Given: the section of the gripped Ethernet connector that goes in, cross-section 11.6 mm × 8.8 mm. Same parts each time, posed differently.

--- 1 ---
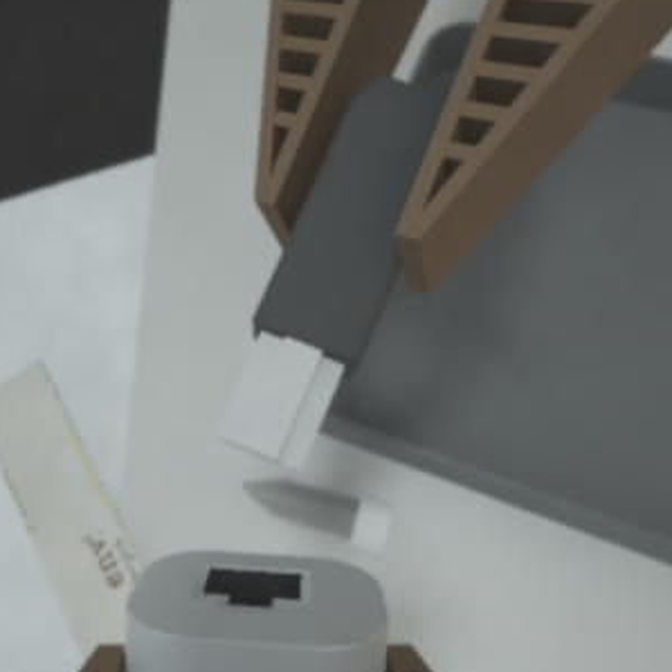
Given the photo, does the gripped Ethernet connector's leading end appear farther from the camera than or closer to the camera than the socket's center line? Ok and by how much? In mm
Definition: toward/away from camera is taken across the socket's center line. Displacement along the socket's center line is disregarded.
farther, 6.3 mm

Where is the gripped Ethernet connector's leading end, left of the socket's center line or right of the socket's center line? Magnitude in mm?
0.0 mm

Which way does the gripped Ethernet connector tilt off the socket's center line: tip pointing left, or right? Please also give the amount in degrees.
left, 22 degrees

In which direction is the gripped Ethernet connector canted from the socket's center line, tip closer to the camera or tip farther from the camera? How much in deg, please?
closer, 21 degrees

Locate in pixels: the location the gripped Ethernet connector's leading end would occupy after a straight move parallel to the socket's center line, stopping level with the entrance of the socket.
(254, 561)

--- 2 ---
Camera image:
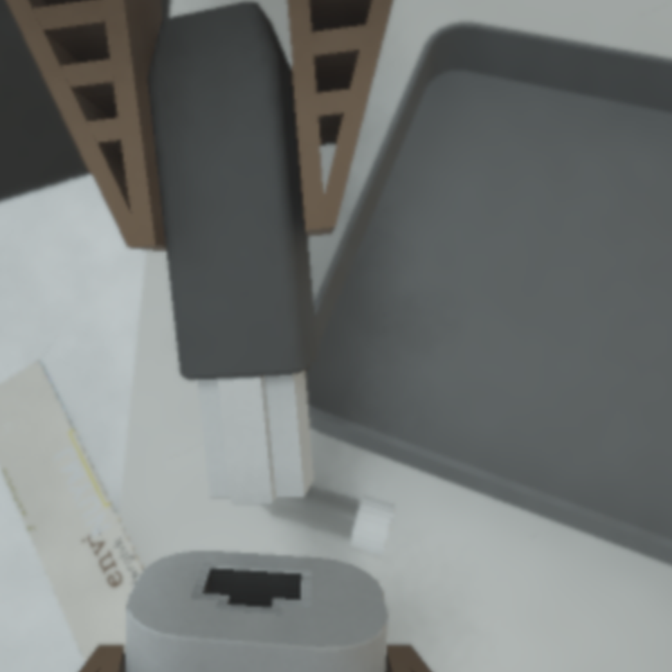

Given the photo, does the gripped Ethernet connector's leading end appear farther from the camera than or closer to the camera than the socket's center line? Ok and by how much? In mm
farther, 1.4 mm

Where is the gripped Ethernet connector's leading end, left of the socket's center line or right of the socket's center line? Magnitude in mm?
right, 0.8 mm

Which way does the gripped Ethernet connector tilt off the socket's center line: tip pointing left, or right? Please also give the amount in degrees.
right, 7 degrees

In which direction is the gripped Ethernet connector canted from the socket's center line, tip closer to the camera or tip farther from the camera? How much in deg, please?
closer, 2 degrees

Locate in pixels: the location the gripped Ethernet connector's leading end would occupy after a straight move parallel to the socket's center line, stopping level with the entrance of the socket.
(260, 578)

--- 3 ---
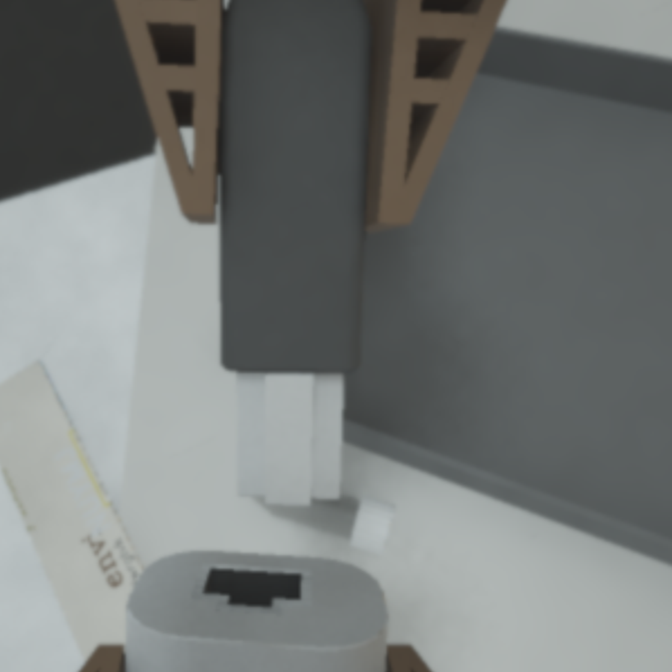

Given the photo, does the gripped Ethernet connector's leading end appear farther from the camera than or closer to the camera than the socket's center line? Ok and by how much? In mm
closer, 2.1 mm

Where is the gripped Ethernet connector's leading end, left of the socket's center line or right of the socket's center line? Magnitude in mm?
right, 3.8 mm

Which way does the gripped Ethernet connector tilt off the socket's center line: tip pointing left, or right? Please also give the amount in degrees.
right, 1 degree

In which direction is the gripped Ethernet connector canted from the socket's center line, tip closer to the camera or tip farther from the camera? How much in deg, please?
farther, 2 degrees

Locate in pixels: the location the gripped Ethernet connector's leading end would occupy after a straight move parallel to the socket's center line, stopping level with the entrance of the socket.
(284, 593)

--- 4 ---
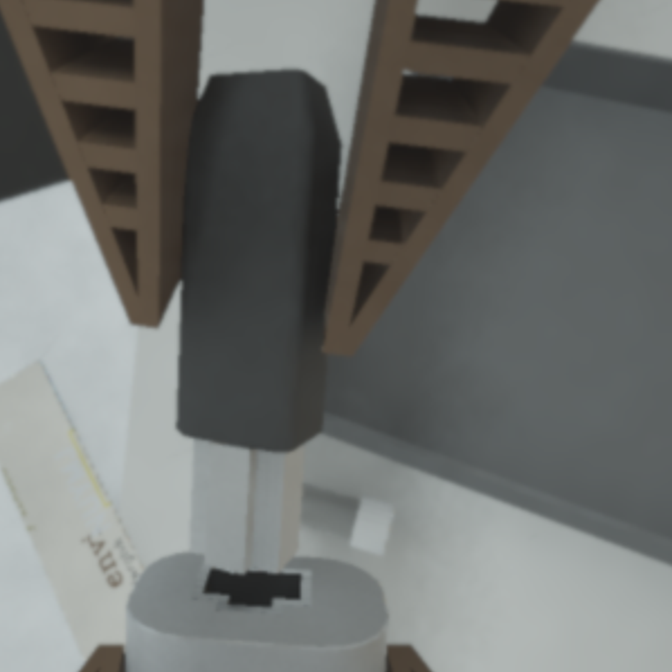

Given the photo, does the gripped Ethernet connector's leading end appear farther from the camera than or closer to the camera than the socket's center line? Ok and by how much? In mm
closer, 1.0 mm

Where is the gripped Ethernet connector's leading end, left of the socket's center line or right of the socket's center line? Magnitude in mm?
left, 1.3 mm

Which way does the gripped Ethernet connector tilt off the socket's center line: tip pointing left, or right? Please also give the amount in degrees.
left, 1 degree

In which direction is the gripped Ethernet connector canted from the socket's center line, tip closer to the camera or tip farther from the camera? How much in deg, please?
closer, 1 degree

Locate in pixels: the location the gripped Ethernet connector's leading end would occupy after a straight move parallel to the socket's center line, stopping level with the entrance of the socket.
(243, 587)

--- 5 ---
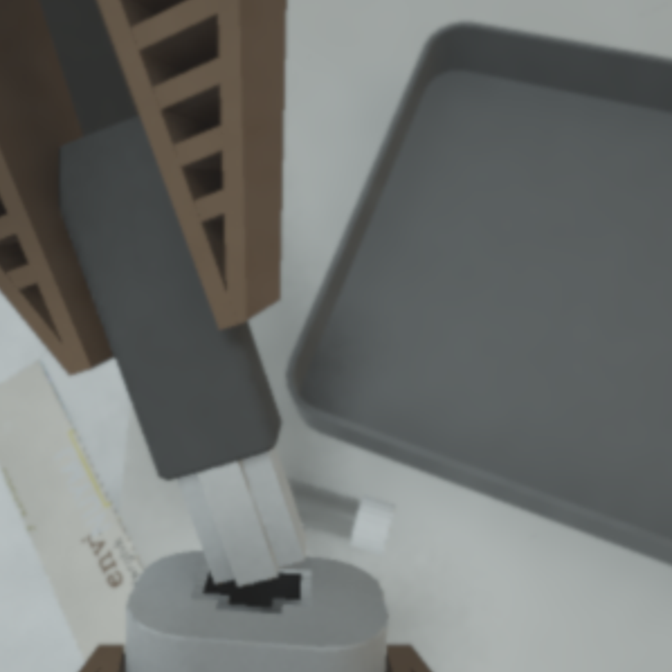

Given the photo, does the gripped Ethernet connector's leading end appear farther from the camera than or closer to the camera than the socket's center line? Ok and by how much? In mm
farther, 1.9 mm

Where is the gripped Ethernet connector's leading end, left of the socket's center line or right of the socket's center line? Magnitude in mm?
right, 1.0 mm

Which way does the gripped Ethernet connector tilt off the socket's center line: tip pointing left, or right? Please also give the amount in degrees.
right, 20 degrees

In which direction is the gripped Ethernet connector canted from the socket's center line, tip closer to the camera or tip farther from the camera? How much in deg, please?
closer, 1 degree

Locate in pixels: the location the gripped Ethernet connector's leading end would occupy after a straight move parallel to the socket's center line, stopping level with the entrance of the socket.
(262, 576)

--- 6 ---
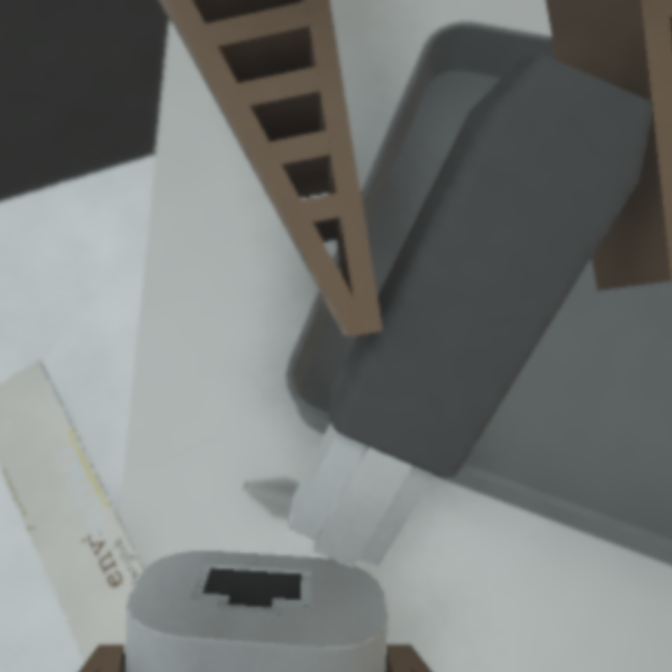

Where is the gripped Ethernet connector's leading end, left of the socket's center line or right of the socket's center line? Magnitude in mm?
right, 9.5 mm

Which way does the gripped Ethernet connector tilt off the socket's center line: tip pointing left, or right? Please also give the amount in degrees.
left, 21 degrees

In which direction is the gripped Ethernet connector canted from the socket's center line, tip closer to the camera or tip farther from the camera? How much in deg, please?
farther, 13 degrees

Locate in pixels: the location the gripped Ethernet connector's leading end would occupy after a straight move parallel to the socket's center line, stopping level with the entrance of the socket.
(330, 588)

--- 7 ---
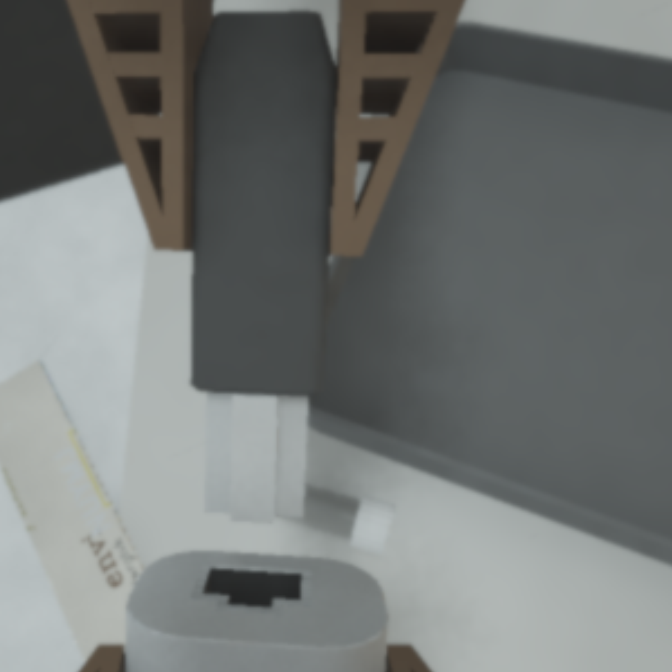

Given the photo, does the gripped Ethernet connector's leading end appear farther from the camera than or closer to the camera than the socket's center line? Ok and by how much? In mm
0.0 mm

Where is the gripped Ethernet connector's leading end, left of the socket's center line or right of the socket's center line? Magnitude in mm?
0.0 mm

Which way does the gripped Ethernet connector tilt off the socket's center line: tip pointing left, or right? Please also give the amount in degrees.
0 degrees

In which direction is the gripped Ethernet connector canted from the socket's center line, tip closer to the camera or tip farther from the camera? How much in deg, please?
0 degrees

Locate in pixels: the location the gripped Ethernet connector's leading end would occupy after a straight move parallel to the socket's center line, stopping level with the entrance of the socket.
(253, 583)

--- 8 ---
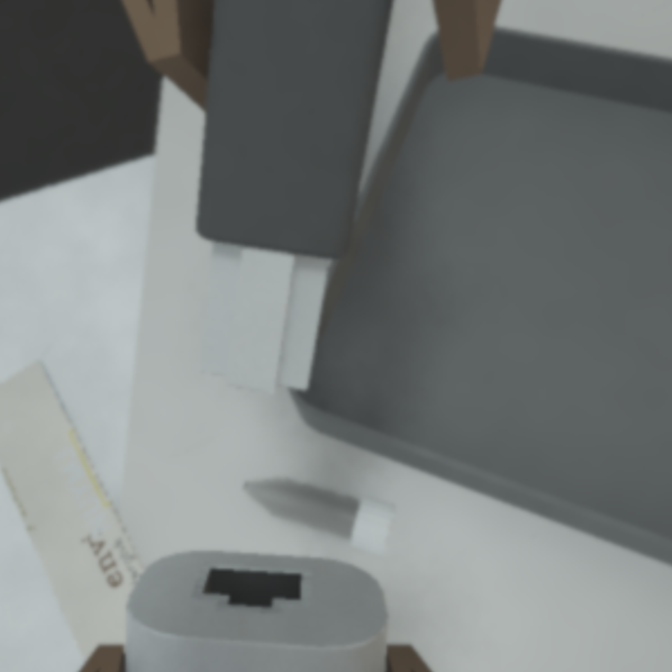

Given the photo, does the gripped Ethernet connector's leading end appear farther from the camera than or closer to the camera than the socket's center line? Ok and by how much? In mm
closer, 4.4 mm

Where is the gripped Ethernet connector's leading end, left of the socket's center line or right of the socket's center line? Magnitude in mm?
left, 0.3 mm

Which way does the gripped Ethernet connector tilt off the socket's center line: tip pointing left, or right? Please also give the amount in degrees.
left, 6 degrees

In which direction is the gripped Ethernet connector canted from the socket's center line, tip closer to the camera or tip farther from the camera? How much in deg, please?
farther, 14 degrees

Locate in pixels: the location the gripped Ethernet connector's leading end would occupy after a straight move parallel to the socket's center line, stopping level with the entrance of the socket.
(250, 601)
